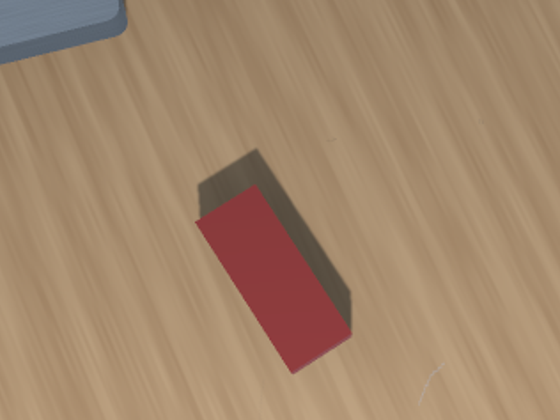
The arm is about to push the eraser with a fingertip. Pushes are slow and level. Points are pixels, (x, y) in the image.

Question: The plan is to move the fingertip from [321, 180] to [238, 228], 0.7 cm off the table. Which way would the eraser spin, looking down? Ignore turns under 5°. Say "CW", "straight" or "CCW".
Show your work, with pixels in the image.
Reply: In the image, it goes mostly left.
The center of mass is at [274, 280].
The push's line passes above the center of mass.
Pushing left, above the center of mass, turns it counterclockwise.
Answer: CCW
